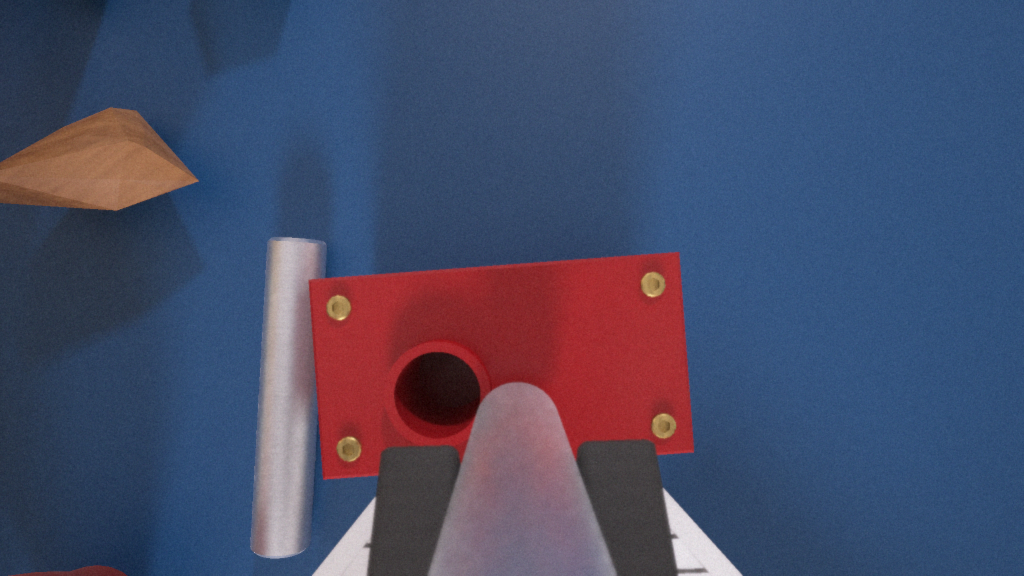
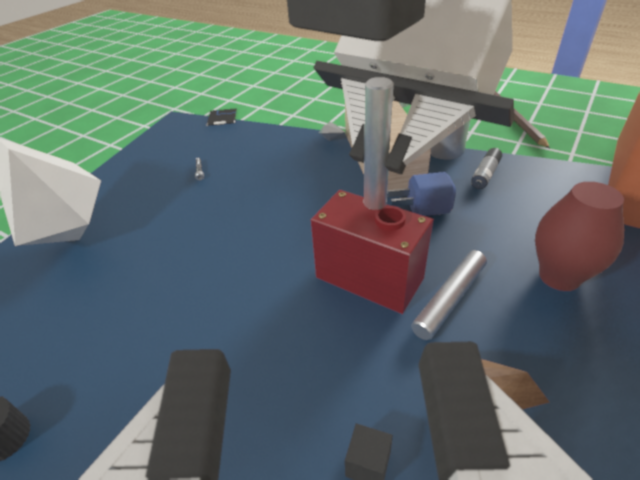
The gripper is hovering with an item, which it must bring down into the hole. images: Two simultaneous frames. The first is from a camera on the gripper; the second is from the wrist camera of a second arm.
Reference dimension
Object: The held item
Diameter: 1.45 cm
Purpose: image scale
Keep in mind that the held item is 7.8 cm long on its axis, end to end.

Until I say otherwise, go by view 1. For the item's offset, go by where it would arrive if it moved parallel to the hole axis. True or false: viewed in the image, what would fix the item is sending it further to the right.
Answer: False

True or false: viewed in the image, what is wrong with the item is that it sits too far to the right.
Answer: True

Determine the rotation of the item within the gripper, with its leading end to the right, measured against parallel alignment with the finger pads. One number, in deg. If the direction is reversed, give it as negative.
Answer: 0

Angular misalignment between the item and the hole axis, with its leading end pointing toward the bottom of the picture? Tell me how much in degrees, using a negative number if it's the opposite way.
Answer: 0

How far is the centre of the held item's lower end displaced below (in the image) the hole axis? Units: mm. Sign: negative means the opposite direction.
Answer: 5

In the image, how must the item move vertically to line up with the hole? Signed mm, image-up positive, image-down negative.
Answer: +5 mm
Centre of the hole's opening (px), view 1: (437, 395)
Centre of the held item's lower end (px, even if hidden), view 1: (517, 423)
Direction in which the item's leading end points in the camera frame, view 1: [0.00, 0.00, 1.00]
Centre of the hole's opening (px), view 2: (390, 215)
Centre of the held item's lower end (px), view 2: (375, 203)
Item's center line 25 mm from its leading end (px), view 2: (376, 170)
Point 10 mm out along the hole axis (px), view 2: (391, 202)
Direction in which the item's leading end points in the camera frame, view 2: [0.06, 0.74, 0.67]
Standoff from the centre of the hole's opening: 0 mm
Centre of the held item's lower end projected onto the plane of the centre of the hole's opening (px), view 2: (375, 203)
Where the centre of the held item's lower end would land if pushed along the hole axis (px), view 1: (517, 423)

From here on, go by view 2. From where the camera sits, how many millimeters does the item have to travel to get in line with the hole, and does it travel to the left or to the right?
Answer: 10 mm, to the right

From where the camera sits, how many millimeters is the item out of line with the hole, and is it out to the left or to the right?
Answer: 10 mm, to the left
